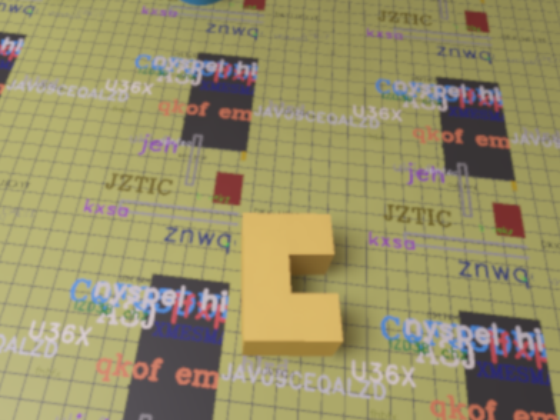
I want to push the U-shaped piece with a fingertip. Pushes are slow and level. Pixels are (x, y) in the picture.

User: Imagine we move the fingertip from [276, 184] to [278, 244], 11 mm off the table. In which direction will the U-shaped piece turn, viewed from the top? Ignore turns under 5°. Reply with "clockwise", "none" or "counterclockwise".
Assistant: none
